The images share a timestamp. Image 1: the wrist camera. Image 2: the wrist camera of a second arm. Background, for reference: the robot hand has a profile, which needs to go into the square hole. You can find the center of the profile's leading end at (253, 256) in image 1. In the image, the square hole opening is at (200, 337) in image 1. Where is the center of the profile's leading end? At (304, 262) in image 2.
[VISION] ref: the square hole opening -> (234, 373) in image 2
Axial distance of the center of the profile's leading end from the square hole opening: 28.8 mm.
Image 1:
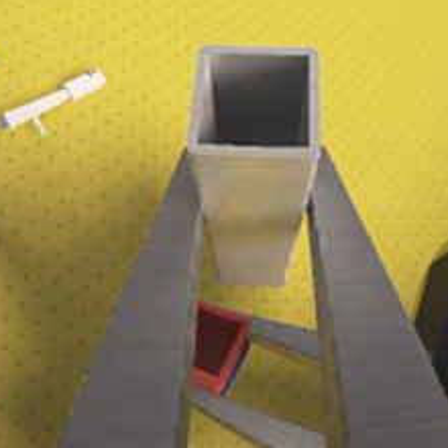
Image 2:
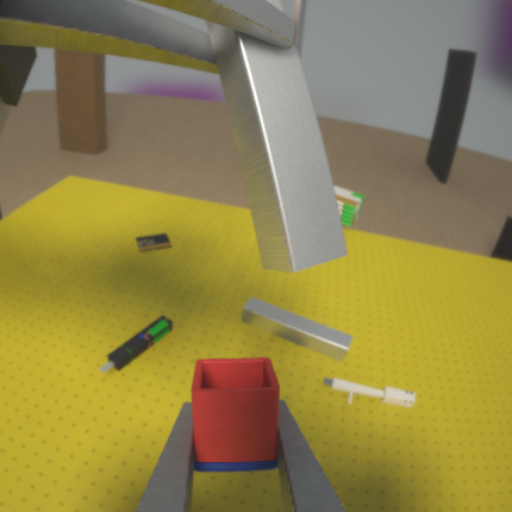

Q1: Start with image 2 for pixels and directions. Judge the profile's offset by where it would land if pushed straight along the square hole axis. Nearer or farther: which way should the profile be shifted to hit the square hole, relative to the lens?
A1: Farther
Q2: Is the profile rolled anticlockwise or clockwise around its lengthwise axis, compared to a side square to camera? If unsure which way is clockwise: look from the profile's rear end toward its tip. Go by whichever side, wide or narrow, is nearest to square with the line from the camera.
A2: anticlockwise
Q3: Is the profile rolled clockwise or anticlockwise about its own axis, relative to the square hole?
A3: anticlockwise
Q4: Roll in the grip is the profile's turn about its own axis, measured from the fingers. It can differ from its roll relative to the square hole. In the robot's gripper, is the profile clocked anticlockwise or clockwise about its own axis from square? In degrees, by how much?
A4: 4° clockwise
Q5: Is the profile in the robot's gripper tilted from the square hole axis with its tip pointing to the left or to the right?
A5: right
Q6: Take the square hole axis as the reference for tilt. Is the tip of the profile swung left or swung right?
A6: It's swung right.
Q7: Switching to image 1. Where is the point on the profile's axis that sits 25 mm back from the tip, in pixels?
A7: (254, 228)
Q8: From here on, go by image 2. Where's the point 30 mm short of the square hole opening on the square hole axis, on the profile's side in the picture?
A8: (233, 256)
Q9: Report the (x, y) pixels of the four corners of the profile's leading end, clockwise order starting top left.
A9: (261, 268), (312, 253), (349, 254), (292, 272)
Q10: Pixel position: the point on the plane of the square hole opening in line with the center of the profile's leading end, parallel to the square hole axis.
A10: (300, 378)
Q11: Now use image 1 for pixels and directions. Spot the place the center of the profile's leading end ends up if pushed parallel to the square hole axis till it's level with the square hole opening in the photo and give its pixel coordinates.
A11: (243, 296)
